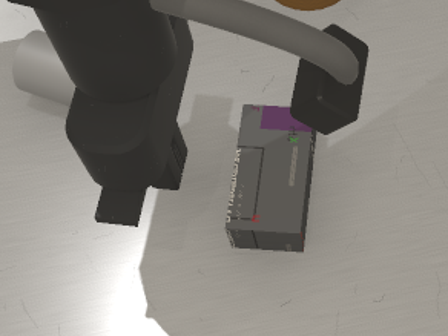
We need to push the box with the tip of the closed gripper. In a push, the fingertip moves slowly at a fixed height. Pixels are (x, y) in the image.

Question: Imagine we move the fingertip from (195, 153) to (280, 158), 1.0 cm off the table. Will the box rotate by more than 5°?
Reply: Yes.

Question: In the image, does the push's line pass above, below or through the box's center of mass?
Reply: Above it

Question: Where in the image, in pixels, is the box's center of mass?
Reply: (273, 177)

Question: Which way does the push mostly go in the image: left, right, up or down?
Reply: right
